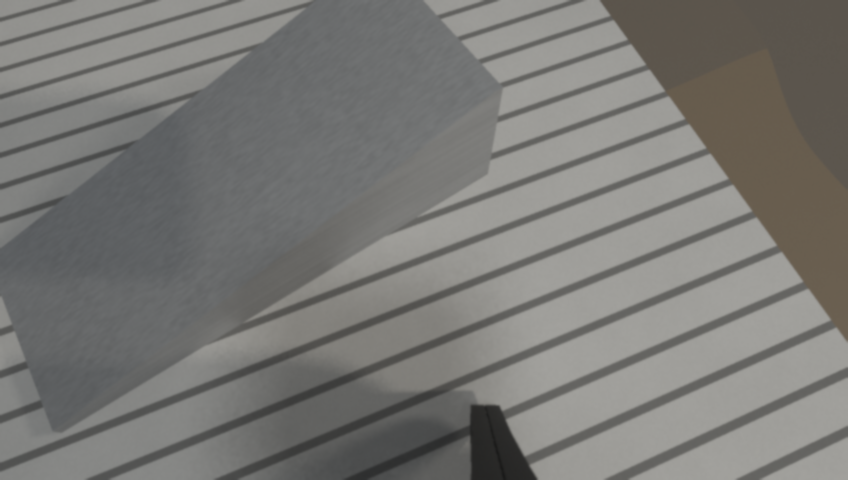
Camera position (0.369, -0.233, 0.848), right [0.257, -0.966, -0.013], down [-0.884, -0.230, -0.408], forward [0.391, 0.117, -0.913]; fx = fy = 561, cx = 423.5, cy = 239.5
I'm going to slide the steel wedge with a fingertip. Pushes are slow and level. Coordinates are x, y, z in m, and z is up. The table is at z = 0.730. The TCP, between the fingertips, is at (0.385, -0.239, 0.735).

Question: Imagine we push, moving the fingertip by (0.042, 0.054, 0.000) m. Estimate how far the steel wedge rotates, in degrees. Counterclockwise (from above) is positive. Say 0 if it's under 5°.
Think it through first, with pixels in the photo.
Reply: The push goes from (484, 414) to (298, 172).
In the photo, it goes mostly up.
The center of mass is at (294, 162). Projected to the push's height, it's at (300, 175).
The push's line passes through the center of mass.
Pushing up, through the center of mass, slides it with almost no turn.
Answer: 0
